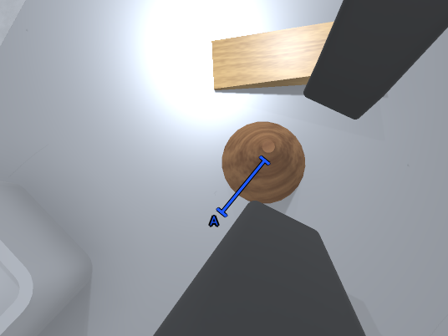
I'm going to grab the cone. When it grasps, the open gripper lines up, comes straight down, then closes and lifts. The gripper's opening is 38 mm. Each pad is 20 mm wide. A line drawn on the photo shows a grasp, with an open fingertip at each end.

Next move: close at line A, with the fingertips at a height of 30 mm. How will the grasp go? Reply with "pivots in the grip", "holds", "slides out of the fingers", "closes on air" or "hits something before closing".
hits something before closing
